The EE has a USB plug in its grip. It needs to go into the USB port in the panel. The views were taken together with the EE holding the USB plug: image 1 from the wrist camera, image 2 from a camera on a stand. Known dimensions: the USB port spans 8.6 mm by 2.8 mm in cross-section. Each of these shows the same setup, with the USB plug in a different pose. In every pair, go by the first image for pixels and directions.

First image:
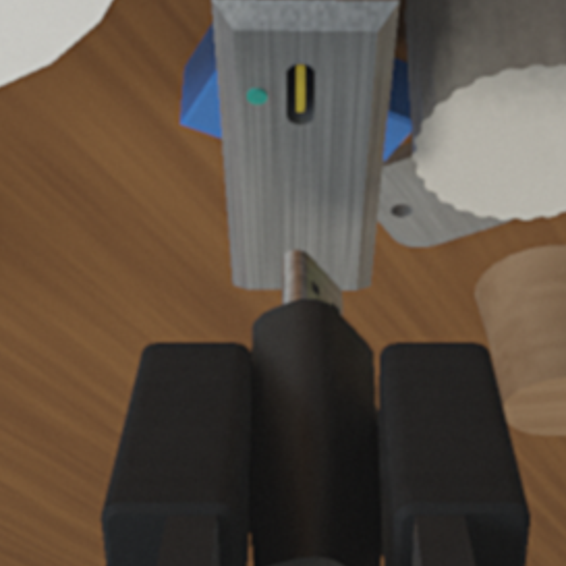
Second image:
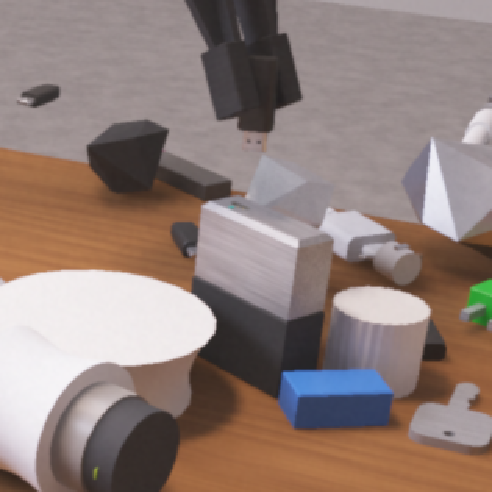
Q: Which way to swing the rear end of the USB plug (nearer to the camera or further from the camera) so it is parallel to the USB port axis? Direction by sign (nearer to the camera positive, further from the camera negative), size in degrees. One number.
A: -4
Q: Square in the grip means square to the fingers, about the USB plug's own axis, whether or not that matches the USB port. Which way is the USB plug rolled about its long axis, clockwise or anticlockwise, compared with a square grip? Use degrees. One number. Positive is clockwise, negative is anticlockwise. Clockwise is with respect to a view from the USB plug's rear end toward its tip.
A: -30
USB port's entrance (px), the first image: [300, 95]
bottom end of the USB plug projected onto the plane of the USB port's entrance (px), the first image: [313, 109]

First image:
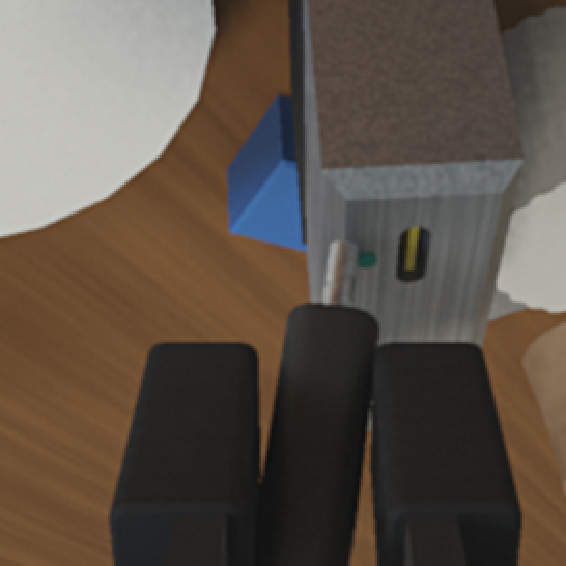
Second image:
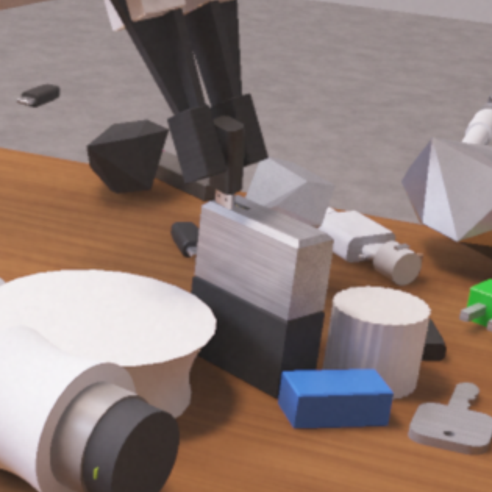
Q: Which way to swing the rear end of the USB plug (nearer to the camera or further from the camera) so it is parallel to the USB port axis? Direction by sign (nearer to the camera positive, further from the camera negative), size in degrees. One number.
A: 5
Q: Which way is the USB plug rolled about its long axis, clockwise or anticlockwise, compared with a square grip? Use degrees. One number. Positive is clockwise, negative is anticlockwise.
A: 0
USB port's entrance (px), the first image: [412, 255]
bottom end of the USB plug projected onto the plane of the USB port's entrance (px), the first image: [343, 252]

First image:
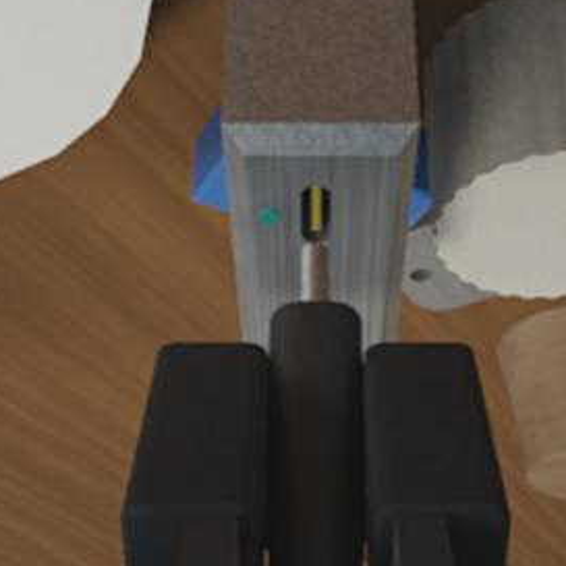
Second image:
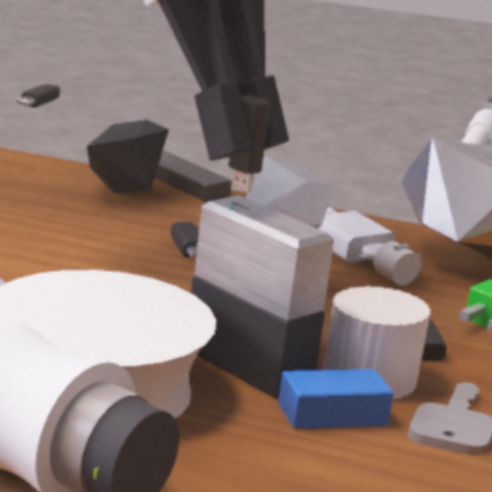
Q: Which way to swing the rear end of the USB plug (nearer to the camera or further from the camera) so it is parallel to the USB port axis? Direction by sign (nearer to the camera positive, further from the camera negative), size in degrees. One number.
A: 0
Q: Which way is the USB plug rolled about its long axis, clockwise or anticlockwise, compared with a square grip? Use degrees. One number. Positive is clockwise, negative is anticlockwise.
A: 0
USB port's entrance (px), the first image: [315, 215]
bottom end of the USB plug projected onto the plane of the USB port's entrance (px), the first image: [315, 215]

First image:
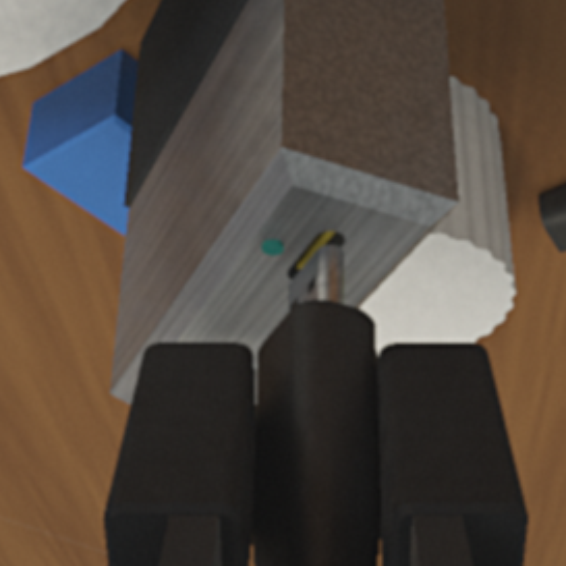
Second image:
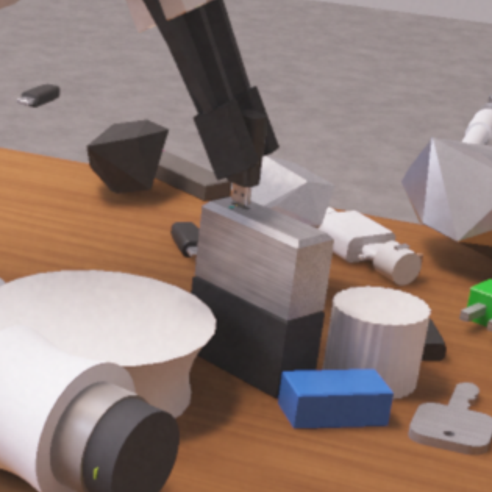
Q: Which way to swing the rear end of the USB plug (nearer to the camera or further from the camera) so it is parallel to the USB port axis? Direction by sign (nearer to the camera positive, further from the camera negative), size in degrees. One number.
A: 0
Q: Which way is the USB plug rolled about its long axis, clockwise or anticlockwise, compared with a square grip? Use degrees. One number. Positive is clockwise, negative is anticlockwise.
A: 26
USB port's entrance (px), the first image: [315, 257]
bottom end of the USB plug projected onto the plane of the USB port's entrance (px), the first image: [315, 256]

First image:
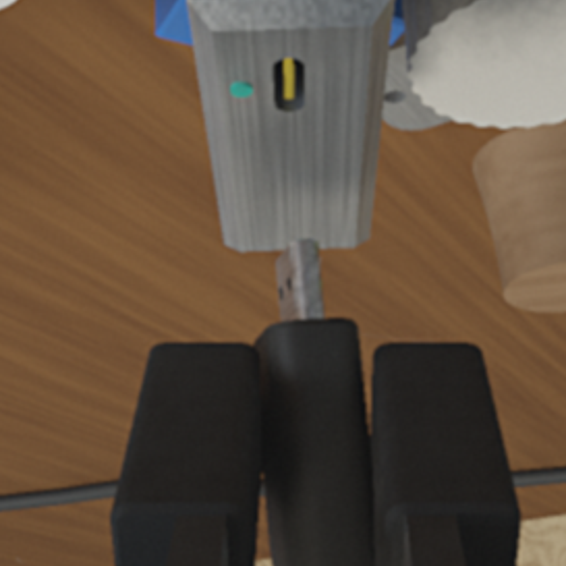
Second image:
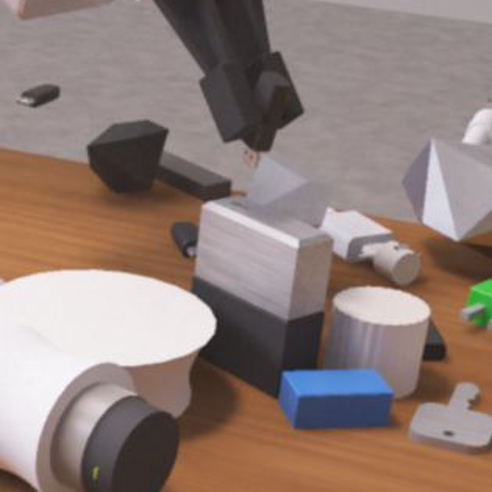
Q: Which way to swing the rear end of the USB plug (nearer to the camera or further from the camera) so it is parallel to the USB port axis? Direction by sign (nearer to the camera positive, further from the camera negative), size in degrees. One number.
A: 12
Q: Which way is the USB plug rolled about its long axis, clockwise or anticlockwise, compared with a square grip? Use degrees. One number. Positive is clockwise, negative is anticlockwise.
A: 13
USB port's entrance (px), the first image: [289, 85]
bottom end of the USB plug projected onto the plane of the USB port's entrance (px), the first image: [289, 95]
